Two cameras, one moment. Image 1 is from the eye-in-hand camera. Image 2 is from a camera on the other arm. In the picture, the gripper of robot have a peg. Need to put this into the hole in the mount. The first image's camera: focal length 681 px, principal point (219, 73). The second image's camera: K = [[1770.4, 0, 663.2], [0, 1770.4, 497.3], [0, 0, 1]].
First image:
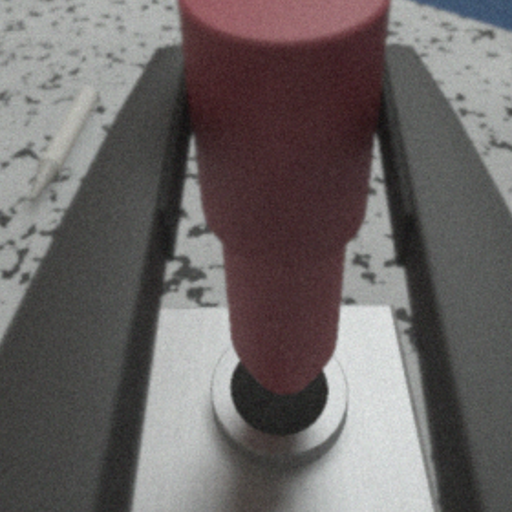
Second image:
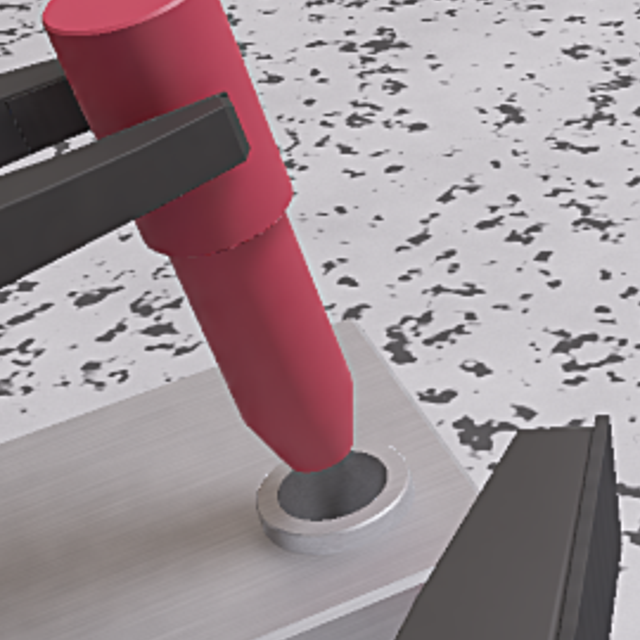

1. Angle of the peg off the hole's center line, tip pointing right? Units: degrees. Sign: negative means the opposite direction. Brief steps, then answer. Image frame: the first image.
Tip at (283, 363)
50 mm back along its center line: (283, 195)
If it were straight, that would be at (282, 173)
The difference has a component of 0.4 px right
At about 6.56 px/mm, that's 0.4 / 6.56 = 0.1 mm
Its tail end leans asin(0.1 / 50) = 0° that way
Answer: 0
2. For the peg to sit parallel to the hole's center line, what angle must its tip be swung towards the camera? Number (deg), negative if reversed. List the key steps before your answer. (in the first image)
Tip at (283, 363)
50 mm back along its center line: (283, 195)
If it were straight, that would be at (282, 173)
The difference has a component of 20.6 px towards the camera
At about 4.54 px/mm, that's 20.6 / 4.54 = 4.5 mm
Its tail end leans asin(4.5 / 50) = 5° that way, so its tip points away from the camera
Answer: 5
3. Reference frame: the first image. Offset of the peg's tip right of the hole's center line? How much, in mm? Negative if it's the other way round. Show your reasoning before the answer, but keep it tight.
Tip at (283, 363), hole at (279, 386)
Gap along the axis ≈ 9.0 mm
Pushed straight in, it lands at (283, 389)
Its miss has a component of 4.9 px right
Scale that way ≈ 4.92 px/mm
Offset = 4.9 / 4.92 = 1.0 mm
Answer: 1.0
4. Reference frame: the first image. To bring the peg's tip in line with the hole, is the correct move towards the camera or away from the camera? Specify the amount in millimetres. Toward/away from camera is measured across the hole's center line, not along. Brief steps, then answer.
The first image: tip at (283, 363), hole at (279, 386)
The second image: tip at (319, 449), hole at (332, 485)
Let g be the gap along the axis, d the offset away from the first image's camera, and s the offset to the right in the first image
s ≈ 1.0 mm
In the first image it looks 4.2 mm out along the axis: 0.52 g + 0.85 d - 0.01 s = 4.2
In the second image it looks 6.7 mm out along the axis: 0.81 g + 0.06 d - 0.58 s = 6.7
Solving: g = 9.0 mm, d = -0.6 mm
Answer: Away, 0.6 mm
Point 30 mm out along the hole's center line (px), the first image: (277, 291)
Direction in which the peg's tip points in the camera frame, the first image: [0.06, 0.77, 0.63]
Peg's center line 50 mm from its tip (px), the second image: (217, 210)
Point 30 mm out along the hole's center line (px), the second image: (291, 347)
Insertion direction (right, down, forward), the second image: [0.12, 0.77, 0.62]
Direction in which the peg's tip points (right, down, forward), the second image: [0.20, 0.74, 0.64]
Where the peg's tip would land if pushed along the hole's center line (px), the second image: (331, 488)
